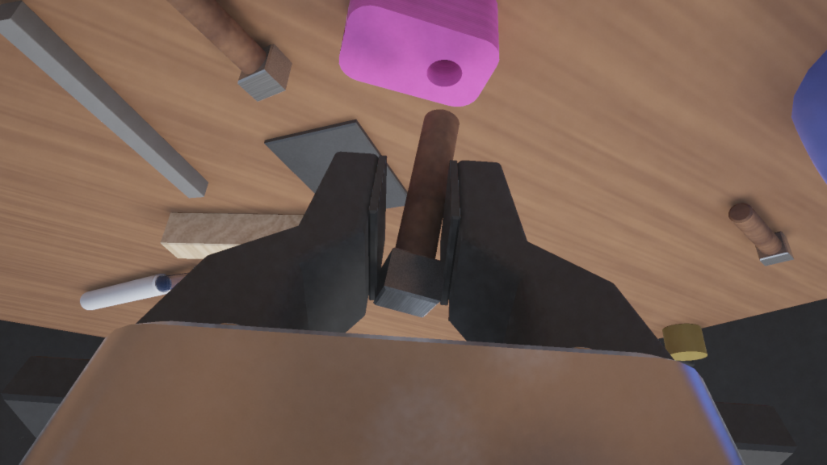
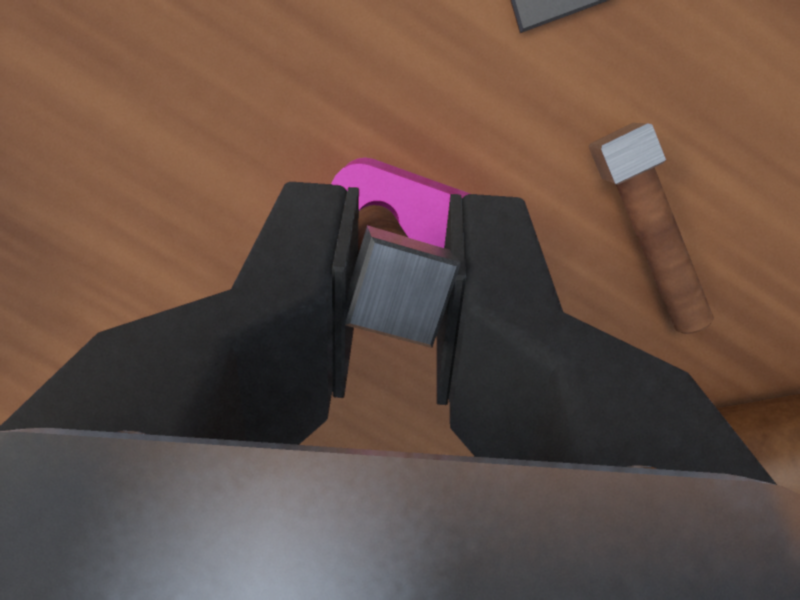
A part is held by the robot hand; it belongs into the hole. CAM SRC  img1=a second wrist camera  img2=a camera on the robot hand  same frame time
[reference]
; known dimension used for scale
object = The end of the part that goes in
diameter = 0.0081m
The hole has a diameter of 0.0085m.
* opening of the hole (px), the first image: [444, 73]
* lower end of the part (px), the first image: [442, 119]
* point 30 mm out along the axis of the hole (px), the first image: [440, 177]
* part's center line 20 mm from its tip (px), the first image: [427, 192]
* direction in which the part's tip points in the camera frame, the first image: [0.18, -0.87, 0.46]
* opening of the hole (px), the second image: [377, 222]
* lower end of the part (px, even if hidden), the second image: [374, 228]
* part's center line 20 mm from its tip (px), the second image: [384, 250]
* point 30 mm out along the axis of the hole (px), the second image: [368, 253]
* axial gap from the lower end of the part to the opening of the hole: 13.3 mm
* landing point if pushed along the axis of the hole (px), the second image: [377, 216]
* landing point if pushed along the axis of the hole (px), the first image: [443, 77]

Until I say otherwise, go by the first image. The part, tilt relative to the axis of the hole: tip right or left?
right

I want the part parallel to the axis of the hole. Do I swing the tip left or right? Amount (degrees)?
7° left

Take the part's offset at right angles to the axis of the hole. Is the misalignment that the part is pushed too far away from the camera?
Yes

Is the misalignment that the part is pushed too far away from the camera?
Yes
